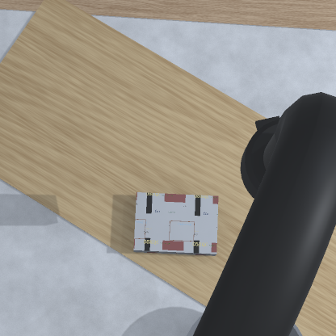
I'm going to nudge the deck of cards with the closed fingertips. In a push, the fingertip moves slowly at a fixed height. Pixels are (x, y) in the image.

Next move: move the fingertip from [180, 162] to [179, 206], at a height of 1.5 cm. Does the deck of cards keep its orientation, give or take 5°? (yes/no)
yes
